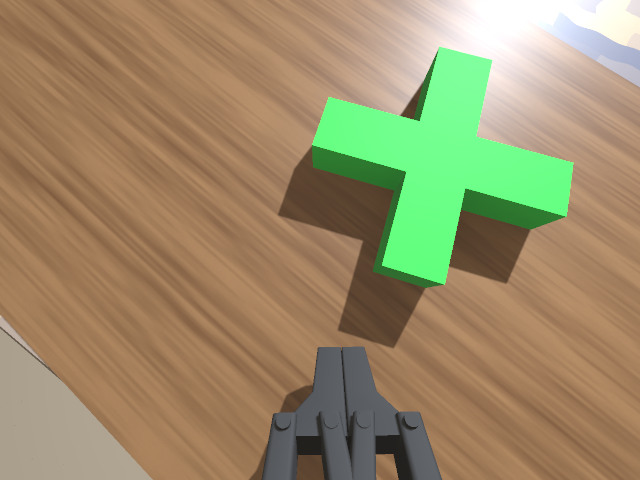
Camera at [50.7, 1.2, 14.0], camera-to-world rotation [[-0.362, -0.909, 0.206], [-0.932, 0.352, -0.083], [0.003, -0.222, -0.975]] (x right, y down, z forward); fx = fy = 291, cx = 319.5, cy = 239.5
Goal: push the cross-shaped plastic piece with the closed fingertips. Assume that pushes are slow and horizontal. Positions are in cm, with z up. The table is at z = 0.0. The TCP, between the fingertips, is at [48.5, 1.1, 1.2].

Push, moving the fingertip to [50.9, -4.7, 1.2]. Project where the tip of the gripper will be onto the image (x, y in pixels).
[439, 253]

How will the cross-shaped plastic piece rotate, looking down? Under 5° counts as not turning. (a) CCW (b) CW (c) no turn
a

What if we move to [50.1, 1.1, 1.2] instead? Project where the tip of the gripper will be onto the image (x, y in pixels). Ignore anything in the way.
[326, 319]

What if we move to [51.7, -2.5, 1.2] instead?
[387, 255]
